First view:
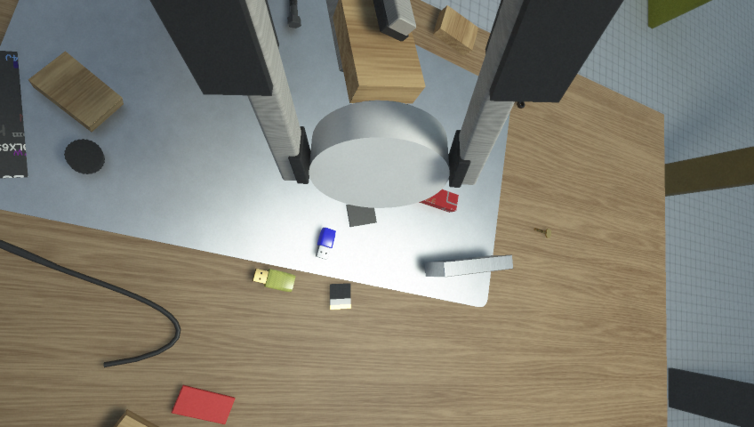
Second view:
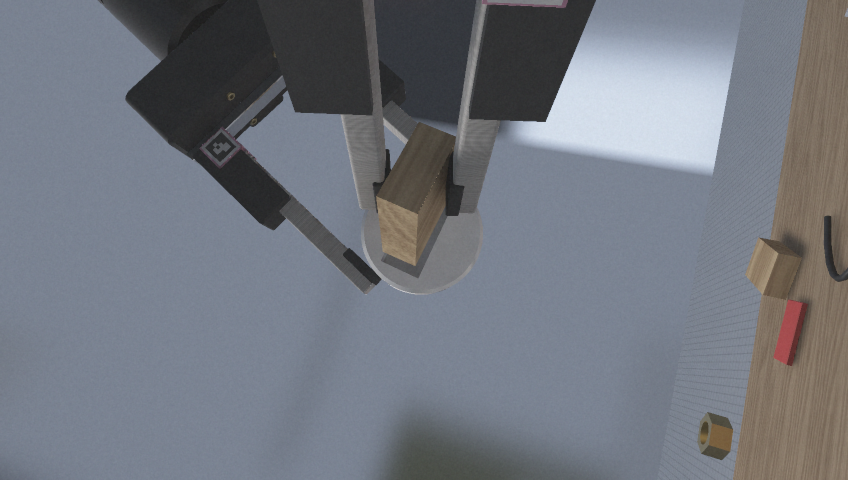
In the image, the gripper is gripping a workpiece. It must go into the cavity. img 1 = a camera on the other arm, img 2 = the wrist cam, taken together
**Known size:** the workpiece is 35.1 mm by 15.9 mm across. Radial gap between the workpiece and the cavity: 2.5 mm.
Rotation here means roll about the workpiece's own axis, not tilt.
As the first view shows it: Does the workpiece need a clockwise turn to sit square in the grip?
yes

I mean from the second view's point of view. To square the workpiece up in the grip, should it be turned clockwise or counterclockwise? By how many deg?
counterclockwise, 23°
